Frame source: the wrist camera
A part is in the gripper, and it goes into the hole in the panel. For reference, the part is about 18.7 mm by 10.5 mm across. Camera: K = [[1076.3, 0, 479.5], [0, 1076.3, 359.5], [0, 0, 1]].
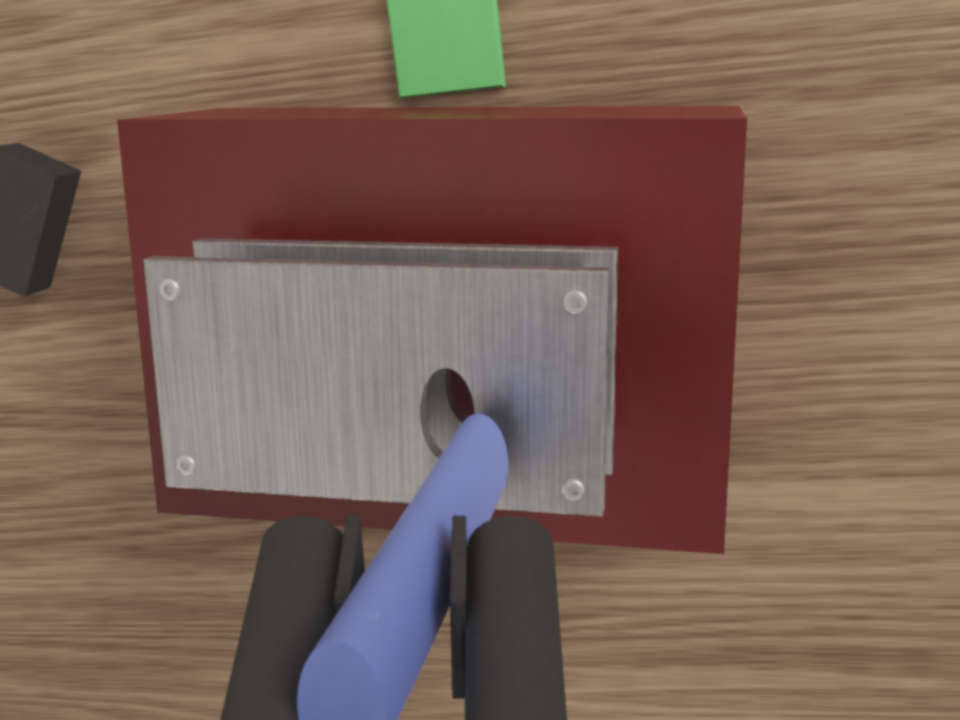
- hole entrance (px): (447, 416)
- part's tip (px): (479, 462)
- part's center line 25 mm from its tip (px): (449, 517)
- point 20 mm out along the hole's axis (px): (421, 453)
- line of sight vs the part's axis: 24.1°
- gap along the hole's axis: 7 mm
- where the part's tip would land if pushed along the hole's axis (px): (486, 449)

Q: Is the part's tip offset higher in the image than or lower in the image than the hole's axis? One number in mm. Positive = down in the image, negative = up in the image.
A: 6

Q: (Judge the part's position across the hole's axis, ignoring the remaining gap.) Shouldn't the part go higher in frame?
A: Yes
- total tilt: 0.1°
